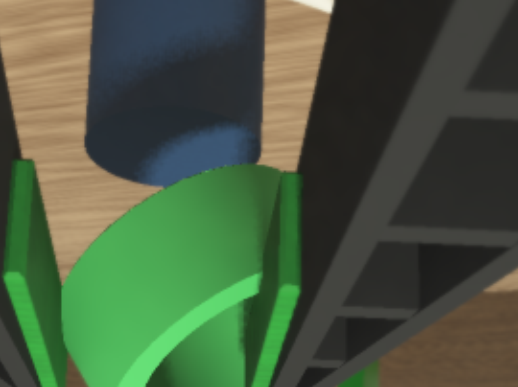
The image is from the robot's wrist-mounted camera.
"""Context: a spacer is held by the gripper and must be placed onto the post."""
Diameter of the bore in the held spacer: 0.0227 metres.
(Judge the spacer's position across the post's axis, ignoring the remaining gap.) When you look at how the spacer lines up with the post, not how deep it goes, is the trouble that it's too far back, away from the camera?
No

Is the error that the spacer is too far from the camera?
No

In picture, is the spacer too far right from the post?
Yes

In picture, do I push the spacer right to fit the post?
No

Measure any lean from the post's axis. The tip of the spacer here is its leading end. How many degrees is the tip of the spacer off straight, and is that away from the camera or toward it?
13°, away from the camera

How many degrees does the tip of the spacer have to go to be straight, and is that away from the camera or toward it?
13°, toward the camera

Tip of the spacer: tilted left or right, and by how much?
Left by 31°

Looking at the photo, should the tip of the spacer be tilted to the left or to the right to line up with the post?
To the right.

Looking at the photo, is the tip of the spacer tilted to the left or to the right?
To the left.
